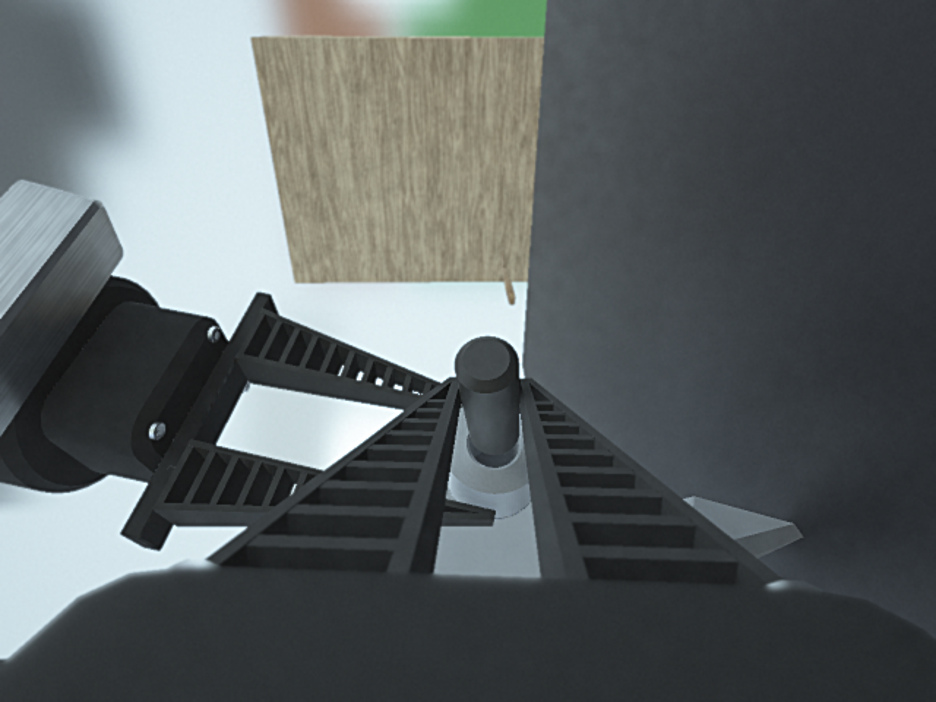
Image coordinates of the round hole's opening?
[494, 443]

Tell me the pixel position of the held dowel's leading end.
[494, 433]

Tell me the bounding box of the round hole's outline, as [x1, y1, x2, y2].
[469, 421, 518, 466]

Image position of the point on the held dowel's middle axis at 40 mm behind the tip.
[486, 362]

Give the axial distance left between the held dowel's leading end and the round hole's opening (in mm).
6 mm

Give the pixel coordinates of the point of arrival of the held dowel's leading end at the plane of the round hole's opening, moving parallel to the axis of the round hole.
[494, 443]

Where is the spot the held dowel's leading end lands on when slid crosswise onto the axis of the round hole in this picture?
[494, 433]

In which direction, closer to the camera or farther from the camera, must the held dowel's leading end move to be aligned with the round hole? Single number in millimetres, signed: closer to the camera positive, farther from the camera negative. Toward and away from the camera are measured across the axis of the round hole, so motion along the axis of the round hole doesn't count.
0

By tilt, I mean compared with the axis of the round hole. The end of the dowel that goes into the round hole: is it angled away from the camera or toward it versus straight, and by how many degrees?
Away from the camera, 5°
